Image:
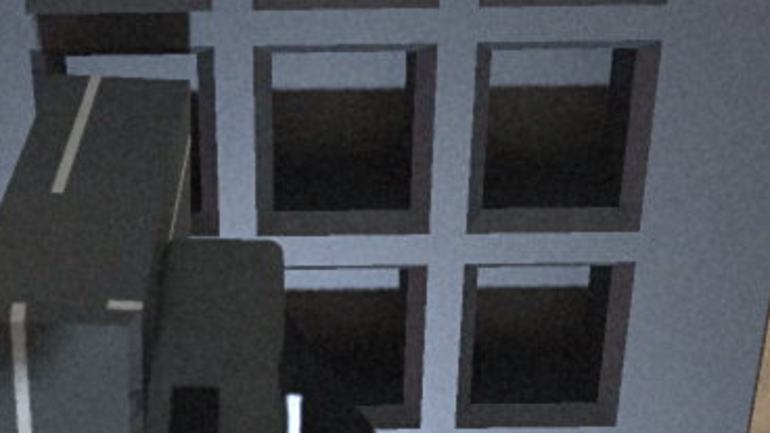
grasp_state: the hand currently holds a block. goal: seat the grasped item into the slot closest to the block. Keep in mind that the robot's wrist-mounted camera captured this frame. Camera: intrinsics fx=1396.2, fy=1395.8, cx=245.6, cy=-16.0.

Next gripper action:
Tilt the block's rear end 4 degrees right, pivoting on its tip. Move the block 1.0 mm to the far side. Then slide it straight in.

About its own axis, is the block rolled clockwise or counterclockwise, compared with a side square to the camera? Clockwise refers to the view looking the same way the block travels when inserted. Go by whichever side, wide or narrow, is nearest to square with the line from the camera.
counterclockwise

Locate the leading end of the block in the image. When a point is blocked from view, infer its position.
(124, 150)

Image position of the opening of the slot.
(127, 146)

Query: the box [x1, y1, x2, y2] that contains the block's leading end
[63, 77, 182, 220]

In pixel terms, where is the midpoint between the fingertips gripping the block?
(80, 292)

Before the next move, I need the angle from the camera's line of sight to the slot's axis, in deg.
32 degrees

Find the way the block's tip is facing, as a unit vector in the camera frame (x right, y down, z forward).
[0.07, -0.42, 0.90]

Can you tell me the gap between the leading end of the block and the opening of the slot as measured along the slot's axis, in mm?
2.4 mm

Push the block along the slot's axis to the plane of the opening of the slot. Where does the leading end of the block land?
(126, 137)

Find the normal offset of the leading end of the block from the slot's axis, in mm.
1.0 mm
